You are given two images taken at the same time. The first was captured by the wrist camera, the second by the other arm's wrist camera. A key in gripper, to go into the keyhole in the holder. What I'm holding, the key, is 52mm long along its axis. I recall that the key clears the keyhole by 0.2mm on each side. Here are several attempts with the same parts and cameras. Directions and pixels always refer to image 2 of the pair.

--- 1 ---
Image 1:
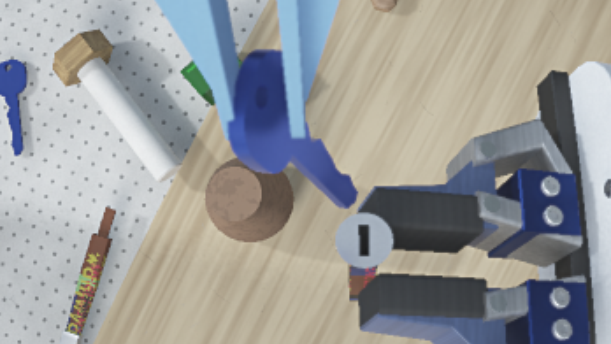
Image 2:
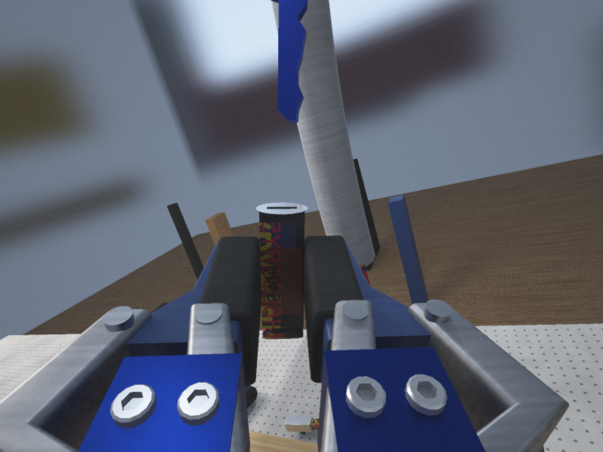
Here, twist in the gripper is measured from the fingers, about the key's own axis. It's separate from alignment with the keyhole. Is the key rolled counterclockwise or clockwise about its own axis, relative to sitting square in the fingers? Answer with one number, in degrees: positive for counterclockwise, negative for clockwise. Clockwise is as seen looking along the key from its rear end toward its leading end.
-16

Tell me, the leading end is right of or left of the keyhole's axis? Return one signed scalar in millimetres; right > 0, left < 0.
+2.9

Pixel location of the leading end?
[292, 121]

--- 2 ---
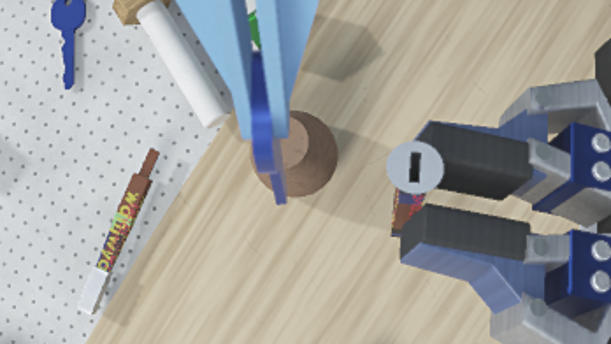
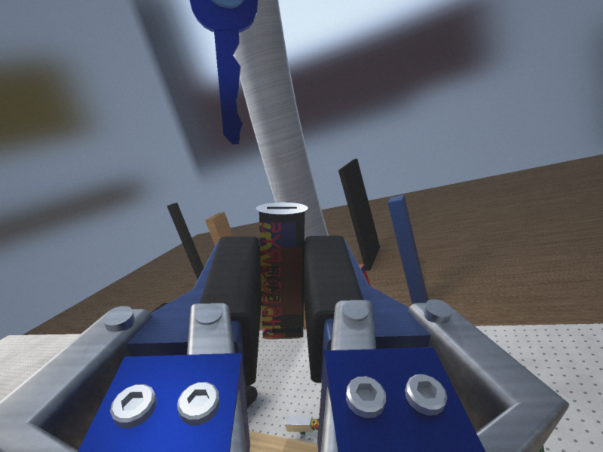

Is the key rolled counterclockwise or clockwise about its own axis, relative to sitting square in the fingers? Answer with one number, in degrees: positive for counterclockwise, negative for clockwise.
0

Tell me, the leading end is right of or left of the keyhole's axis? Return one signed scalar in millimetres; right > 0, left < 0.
-12.5

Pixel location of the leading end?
[236, 144]
